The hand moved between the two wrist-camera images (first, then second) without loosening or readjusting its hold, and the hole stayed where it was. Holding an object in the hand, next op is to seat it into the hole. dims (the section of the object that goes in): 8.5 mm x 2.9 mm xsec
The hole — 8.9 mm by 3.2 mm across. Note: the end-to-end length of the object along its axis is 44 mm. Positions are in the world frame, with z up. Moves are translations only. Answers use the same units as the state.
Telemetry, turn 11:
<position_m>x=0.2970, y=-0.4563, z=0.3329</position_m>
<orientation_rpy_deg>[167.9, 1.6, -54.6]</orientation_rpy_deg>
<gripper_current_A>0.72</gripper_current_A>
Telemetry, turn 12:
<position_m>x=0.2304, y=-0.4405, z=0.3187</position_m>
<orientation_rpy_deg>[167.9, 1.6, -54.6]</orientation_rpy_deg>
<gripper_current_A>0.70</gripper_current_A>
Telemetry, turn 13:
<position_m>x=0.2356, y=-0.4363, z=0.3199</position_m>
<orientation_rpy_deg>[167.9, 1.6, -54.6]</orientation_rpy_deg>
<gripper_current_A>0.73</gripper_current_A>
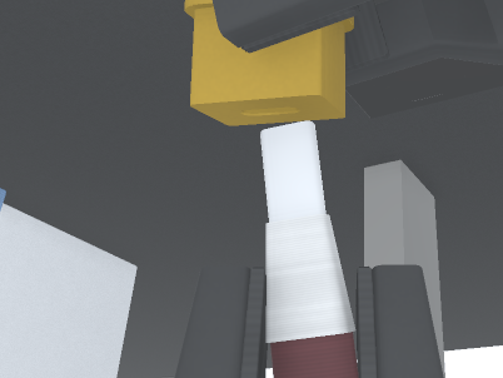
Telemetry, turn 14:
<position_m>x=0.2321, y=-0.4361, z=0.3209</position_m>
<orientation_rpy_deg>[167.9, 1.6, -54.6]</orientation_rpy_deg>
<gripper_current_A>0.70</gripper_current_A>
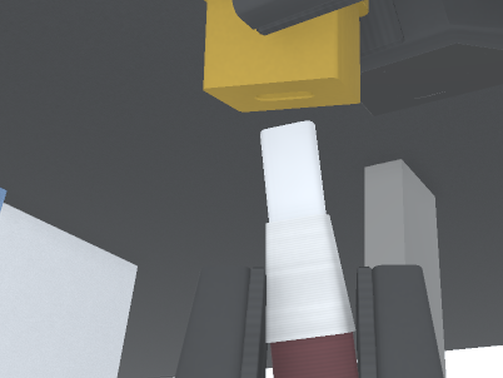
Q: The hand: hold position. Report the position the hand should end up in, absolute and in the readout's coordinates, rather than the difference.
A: x=0.2321, y=-0.4361, z=0.3209
